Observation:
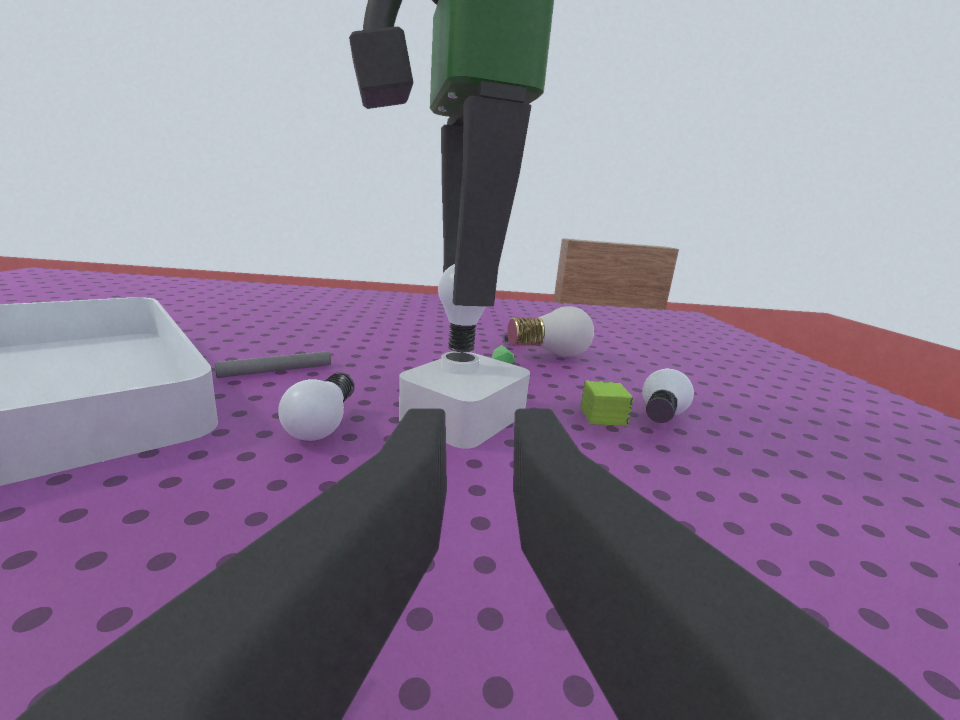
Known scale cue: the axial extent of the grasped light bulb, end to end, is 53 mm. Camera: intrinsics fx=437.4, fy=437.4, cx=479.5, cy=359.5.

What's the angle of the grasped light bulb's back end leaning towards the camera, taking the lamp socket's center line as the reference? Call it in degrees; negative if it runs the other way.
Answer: 0
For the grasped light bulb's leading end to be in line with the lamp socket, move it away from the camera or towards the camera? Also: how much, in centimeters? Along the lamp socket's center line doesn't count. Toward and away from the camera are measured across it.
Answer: towards, 0.01 cm
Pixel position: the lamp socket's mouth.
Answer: [460, 357]
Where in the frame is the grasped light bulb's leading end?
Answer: [461, 348]
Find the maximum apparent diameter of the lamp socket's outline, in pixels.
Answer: 29 px
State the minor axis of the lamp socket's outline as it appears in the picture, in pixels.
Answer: 9 px
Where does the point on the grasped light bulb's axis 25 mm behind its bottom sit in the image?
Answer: [463, 309]
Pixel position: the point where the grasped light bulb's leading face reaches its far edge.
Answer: [461, 344]
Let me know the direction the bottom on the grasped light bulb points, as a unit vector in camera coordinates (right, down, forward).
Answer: [-0.08, 0.94, 0.32]
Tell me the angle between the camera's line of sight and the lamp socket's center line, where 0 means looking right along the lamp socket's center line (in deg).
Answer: 71°
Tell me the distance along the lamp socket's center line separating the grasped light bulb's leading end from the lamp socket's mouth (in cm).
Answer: 0.56 cm
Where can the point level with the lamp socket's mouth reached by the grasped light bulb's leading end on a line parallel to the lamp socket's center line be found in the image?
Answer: [460, 356]
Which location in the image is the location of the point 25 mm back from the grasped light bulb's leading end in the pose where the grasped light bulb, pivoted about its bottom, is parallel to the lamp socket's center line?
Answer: [463, 309]
